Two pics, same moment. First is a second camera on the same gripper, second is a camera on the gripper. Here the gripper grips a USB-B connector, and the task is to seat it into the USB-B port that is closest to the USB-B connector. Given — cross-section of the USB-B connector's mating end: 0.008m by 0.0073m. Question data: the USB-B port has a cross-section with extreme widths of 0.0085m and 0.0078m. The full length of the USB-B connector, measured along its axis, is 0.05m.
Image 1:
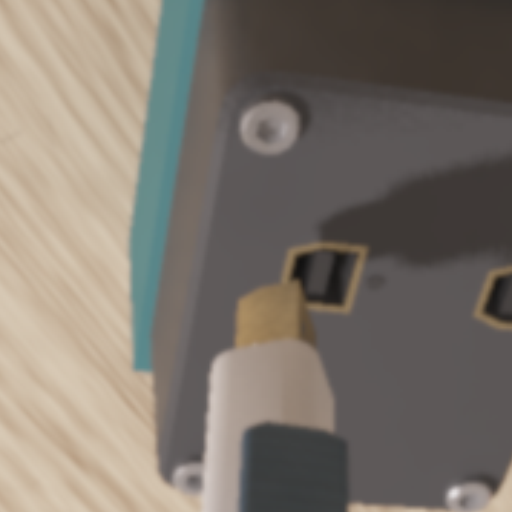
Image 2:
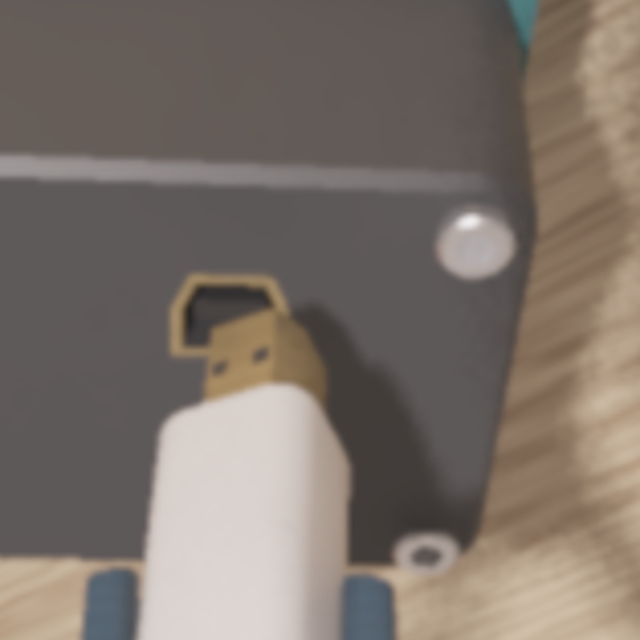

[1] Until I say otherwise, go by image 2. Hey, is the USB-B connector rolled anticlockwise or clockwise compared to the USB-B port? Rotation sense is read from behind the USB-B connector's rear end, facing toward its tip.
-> Anticlockwise
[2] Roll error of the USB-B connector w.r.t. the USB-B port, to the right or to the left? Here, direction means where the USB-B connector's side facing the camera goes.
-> Left
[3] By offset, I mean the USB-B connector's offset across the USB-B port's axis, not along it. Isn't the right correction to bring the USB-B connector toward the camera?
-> No
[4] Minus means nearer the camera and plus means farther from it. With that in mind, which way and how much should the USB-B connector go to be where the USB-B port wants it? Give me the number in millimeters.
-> +7 mm
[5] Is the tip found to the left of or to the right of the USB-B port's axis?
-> Right
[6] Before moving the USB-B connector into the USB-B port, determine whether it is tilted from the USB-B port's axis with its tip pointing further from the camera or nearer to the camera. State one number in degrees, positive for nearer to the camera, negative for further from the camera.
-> -6
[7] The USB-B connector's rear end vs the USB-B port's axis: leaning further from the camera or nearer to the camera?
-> Nearer
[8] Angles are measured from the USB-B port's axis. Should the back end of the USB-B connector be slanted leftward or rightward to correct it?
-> It should be slanted rightward.
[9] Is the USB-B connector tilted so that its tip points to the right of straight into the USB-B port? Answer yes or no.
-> yes
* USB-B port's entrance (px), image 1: [321, 276]
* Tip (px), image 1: [276, 311]
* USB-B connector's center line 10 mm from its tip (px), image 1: [274, 371]
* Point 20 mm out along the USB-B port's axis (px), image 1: [340, 385]
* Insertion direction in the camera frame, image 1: [-0.12, -0.74, 0.66]
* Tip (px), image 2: [262, 350]
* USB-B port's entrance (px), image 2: [230, 317]
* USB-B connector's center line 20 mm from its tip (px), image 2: [250, 521]
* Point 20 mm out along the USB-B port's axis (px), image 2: [228, 491]
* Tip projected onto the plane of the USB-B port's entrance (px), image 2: [262, 255]
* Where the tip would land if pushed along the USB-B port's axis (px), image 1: [268, 253]
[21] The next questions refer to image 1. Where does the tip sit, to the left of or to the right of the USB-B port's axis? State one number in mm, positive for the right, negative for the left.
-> -6
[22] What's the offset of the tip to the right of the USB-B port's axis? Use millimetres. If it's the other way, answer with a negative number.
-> -6
